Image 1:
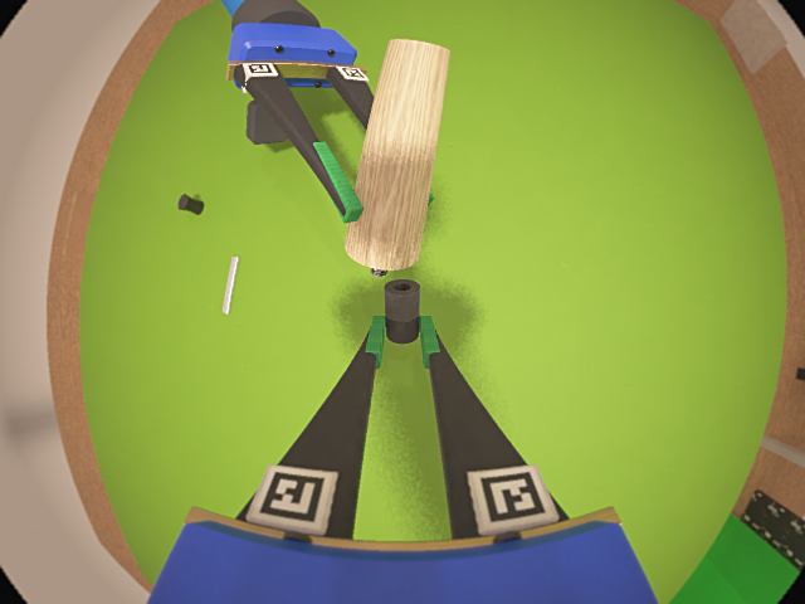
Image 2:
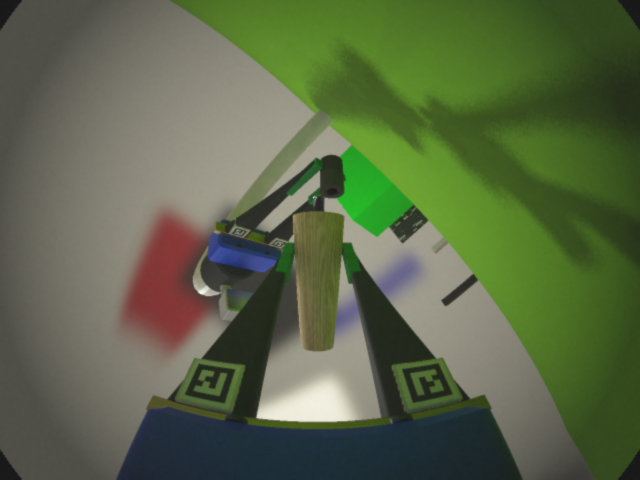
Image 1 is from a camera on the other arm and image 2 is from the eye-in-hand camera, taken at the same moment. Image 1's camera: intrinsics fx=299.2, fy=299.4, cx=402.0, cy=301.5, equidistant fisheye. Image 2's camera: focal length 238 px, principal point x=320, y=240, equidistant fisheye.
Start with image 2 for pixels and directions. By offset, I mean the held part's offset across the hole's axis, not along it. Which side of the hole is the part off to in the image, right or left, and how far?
Left, 9.1 mm
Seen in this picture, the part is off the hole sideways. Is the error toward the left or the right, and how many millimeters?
Toward the left, 9.1 mm
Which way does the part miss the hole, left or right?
left
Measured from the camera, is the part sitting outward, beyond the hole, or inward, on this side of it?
Inward
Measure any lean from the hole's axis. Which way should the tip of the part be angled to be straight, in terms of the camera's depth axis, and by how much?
Away from the camera, 17°
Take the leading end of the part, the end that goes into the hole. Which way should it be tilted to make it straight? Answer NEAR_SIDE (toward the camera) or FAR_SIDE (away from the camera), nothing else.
FAR_SIDE
